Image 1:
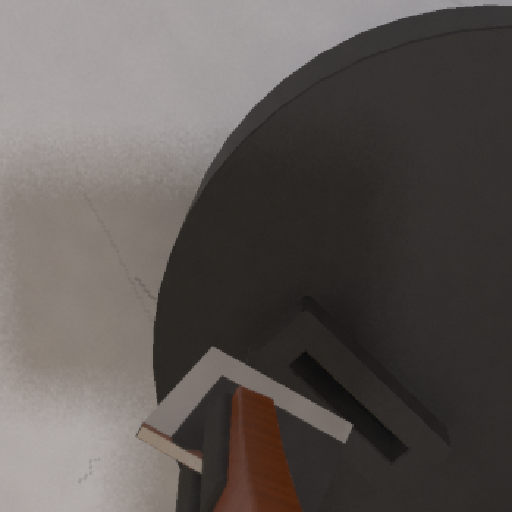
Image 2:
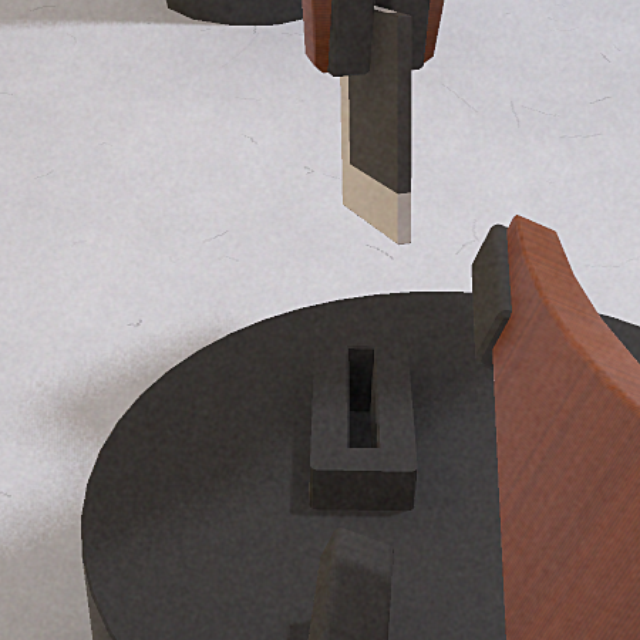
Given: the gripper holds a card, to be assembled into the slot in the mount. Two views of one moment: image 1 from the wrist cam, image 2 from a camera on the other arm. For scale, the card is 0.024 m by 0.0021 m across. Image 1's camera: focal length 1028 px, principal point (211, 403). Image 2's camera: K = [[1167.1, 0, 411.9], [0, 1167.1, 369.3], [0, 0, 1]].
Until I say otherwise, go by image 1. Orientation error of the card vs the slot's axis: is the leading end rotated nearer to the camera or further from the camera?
Further
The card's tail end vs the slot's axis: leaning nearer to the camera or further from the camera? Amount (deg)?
6 deg nearer
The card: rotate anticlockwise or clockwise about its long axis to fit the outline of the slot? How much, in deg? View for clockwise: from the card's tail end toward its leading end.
19 deg clockwise
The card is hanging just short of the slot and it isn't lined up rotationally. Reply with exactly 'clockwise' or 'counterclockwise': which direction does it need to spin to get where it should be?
clockwise
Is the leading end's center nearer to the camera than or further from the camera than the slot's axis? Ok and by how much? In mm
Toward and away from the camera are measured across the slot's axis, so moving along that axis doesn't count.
13 mm nearer
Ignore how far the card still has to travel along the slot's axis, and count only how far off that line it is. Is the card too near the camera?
Yes
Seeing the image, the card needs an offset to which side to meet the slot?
The right
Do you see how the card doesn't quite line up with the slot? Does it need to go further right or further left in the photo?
It needs to go further right.
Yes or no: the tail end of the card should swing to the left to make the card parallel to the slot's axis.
No
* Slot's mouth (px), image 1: (349, 408)
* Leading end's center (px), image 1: (279, 390)
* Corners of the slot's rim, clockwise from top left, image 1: (288, 366), (305, 351), (409, 449), (391, 463)
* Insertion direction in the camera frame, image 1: [0.10, -0.45, 0.88]
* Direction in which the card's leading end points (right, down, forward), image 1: [0.28, -0.35, 0.90]
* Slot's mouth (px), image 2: (362, 393)
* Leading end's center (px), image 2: (374, 223)
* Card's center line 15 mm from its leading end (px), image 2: (374, 126)
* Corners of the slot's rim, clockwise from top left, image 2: (348, 346), (373, 347), (377, 446), (349, 446)
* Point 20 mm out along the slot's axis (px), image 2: (367, 278)
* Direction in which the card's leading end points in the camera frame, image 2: [0.00, 0.92, 0.39]
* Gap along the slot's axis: 20 mm
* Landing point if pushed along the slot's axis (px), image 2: (369, 333)
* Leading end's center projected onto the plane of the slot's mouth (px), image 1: (285, 337)
